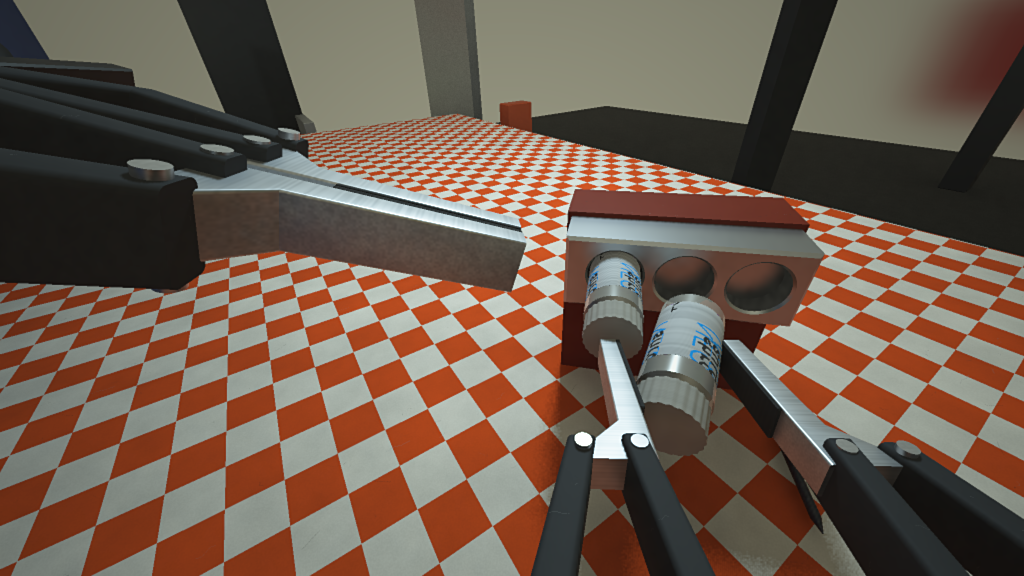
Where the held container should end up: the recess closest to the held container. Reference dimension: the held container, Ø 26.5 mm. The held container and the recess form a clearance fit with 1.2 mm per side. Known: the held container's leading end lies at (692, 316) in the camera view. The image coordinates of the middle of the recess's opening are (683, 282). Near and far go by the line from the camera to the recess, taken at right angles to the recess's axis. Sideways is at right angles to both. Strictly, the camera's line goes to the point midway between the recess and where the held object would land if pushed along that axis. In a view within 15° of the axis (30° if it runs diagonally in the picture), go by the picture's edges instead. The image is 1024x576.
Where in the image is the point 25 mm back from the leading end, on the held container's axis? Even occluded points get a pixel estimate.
(683, 351)
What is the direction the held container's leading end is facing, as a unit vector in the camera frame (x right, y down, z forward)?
[0.48, -0.52, 0.70]
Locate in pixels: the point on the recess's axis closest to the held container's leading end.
(692, 315)
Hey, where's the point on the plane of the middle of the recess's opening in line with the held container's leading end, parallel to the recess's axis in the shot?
(683, 282)
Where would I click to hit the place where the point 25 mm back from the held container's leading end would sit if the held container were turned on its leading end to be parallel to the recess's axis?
(701, 353)
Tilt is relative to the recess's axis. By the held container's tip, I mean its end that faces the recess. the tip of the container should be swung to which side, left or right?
left
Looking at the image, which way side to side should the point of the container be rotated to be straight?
Left
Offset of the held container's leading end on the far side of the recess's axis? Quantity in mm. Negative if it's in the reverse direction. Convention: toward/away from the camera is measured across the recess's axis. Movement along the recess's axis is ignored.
+0.2
